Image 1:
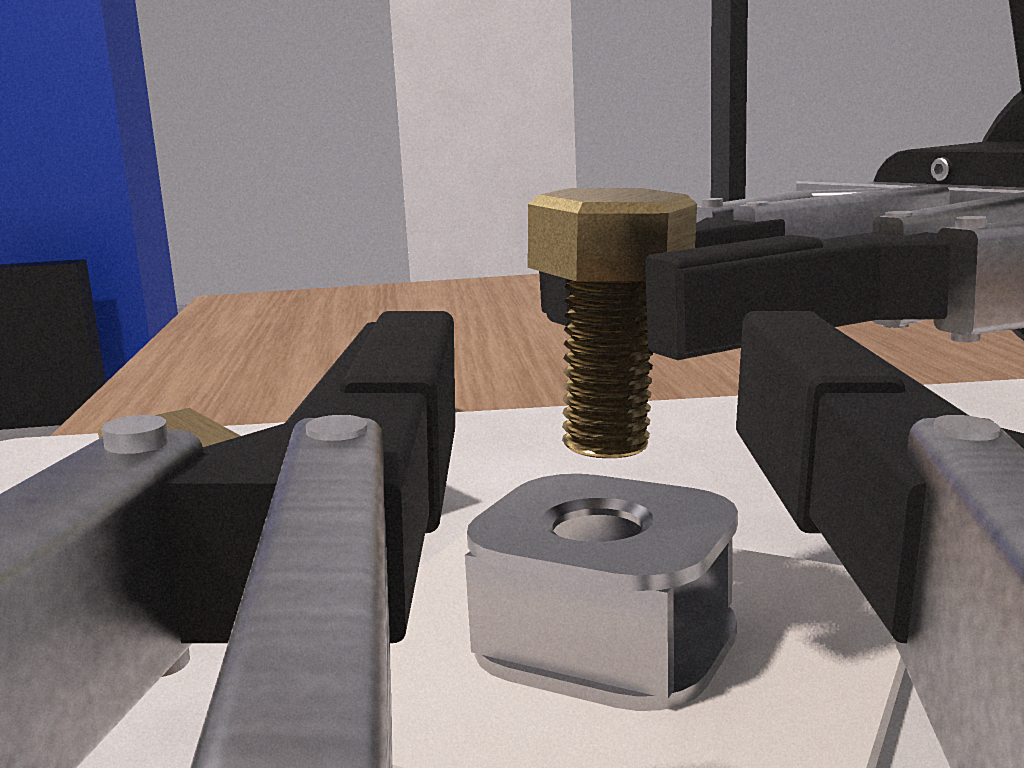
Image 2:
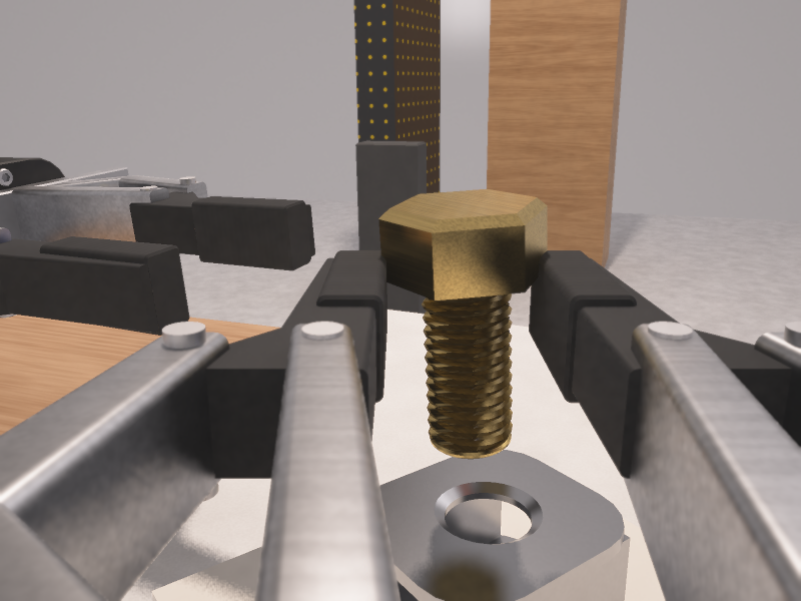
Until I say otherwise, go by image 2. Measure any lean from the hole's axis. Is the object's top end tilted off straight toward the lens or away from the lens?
Toward the lens, 2 degrees.

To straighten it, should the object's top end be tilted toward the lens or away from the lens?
Away from the lens, 2 degrees.

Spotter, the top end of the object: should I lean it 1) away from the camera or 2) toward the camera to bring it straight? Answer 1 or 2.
1

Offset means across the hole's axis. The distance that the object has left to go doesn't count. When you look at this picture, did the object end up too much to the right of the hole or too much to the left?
left

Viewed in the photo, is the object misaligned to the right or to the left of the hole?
Left

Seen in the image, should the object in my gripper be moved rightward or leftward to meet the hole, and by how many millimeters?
Rightward, 4 mm

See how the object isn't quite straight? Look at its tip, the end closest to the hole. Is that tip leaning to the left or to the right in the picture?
Right

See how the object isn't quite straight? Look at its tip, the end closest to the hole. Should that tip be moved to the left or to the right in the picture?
Left
